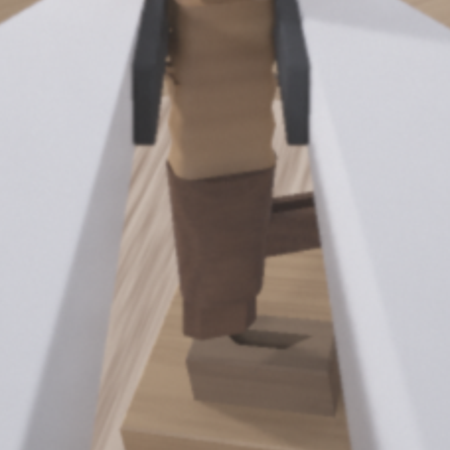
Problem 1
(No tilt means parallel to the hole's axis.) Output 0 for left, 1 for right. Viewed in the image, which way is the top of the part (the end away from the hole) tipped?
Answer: 1

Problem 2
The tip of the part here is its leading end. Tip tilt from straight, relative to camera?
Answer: 9° toward the camera.

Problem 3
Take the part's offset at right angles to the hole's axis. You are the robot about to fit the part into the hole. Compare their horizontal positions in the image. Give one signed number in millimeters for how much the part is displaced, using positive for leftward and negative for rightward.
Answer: +5.3 mm

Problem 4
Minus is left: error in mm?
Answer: -5.3 mm

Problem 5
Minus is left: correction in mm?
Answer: 5.3 mm

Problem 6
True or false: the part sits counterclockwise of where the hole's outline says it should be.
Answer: True.
